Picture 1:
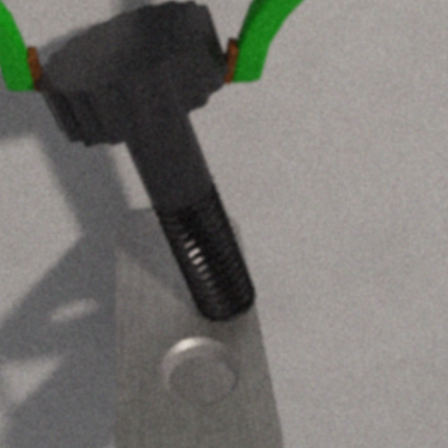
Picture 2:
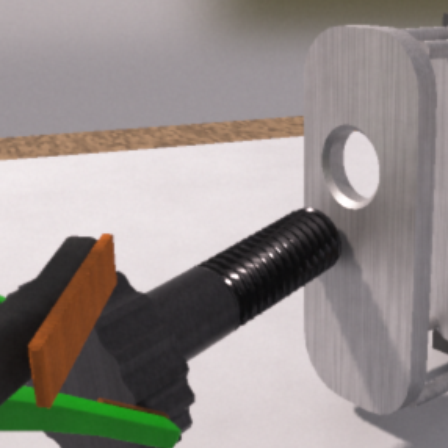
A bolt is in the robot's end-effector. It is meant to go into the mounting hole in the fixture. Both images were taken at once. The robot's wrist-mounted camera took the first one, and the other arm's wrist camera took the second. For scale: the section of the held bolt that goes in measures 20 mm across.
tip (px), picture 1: (226, 301)
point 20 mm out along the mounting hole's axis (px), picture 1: (196, 326)
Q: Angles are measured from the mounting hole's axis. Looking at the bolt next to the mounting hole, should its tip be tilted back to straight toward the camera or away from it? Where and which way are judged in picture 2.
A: Its tip should be tilted back toward the camera.
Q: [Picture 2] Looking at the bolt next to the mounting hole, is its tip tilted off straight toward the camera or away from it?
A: Its tip is tilted off away from the camera.
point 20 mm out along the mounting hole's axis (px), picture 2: (293, 178)
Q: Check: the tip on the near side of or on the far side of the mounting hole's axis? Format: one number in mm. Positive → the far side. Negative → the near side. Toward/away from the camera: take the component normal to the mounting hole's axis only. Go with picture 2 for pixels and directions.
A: 18.2
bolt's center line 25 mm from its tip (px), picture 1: (202, 242)
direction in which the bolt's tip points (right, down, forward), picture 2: [0.57, -0.23, 0.79]
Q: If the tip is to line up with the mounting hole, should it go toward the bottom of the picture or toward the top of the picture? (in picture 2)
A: up
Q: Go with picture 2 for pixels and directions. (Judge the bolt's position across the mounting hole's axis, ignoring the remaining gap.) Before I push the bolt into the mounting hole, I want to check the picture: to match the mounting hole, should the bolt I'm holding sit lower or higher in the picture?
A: higher
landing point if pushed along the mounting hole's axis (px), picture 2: (323, 235)
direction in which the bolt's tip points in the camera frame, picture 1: [0.37, 0.81, 0.46]
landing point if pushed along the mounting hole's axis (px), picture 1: (227, 307)
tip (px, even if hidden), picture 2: (315, 237)
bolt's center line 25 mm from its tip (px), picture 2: (261, 270)
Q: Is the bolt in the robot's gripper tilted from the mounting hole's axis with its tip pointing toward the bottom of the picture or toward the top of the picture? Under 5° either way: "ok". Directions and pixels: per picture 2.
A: up
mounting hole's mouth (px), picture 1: (200, 370)
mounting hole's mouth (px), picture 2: (349, 167)
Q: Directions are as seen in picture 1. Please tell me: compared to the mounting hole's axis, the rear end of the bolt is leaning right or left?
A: left
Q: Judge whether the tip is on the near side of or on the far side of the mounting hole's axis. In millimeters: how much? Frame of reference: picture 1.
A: 23.2 mm to the far side
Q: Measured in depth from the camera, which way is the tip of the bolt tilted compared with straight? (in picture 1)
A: Toward the camera
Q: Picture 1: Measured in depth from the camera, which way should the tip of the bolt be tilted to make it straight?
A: Away from the camera
